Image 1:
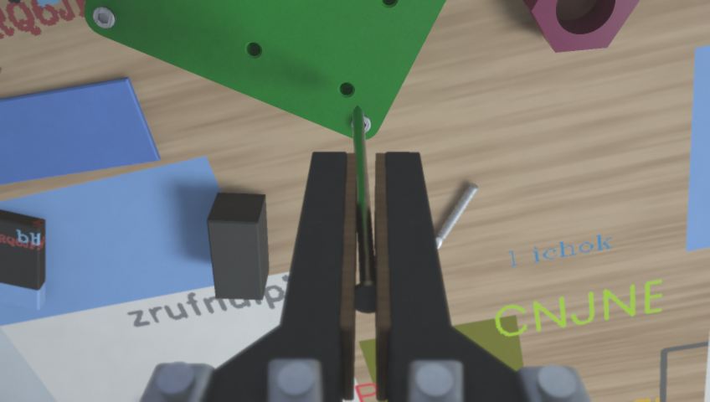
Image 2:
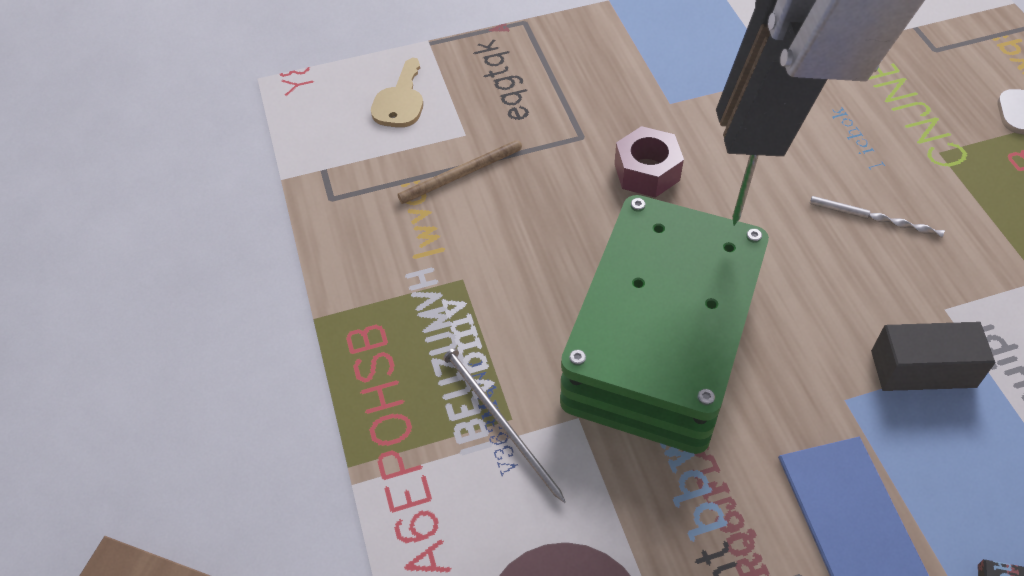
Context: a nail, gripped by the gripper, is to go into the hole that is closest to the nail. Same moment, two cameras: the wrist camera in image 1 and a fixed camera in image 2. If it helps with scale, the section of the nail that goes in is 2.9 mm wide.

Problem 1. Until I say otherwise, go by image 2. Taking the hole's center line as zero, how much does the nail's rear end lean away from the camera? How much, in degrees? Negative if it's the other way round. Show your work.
If it were straight, the nail would be seen about 41° from end-on
It's seen about 44° from end-on
Its rear end leans 44 - 41 = 3° farther from the camera, so its tip points closer to the camera
Final answer: 3
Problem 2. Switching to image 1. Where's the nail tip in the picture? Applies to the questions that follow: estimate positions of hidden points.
[357, 105]
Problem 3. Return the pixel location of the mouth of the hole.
[346, 89]
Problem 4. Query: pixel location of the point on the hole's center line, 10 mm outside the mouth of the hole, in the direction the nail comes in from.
[345, 104]
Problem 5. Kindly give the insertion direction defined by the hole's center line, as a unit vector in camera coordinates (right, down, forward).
[0.02, -0.54, 0.84]
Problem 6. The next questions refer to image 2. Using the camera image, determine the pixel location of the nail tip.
[733, 225]
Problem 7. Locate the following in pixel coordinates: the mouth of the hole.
[729, 247]
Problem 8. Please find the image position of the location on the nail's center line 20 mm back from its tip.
[745, 187]
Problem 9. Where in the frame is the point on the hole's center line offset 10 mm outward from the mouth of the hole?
[733, 230]
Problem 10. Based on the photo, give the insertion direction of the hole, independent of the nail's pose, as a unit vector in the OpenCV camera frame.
[0.02, 0.58, 0.81]
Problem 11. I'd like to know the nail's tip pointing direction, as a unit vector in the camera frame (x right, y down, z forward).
[-0.02, 0.62, 0.79]
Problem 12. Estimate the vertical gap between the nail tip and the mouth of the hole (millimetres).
8.7
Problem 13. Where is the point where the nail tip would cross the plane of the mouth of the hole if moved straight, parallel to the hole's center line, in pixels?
[730, 240]
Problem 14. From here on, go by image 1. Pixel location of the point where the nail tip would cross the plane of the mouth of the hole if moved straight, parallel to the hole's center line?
[357, 92]
